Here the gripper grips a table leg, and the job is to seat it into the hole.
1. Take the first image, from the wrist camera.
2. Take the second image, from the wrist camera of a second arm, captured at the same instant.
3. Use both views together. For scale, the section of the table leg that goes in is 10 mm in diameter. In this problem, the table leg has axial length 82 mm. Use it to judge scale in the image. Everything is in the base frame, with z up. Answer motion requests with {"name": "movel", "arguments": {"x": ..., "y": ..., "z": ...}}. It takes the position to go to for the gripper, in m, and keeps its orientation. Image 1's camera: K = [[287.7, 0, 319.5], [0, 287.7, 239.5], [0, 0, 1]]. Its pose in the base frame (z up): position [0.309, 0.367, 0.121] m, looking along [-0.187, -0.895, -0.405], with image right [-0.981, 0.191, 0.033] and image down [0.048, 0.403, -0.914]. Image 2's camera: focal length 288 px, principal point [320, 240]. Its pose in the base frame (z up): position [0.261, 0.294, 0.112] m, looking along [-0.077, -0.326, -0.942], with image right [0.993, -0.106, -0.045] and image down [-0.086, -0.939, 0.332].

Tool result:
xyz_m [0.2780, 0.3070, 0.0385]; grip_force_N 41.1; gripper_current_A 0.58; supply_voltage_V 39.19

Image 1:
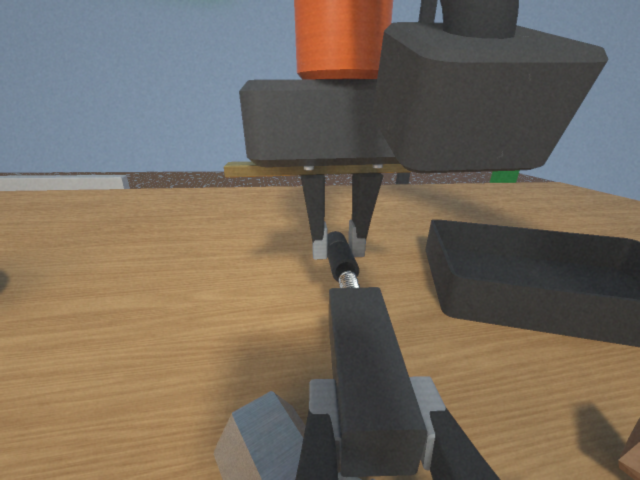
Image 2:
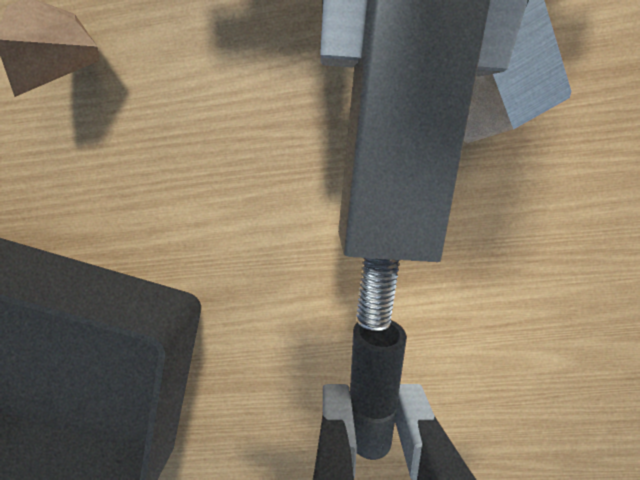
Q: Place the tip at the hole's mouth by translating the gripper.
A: {"name": "movel", "arguments": {"x": 0.2793, "y": 0.3060, "z": 0.0424}}
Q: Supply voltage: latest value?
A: 39.19 V
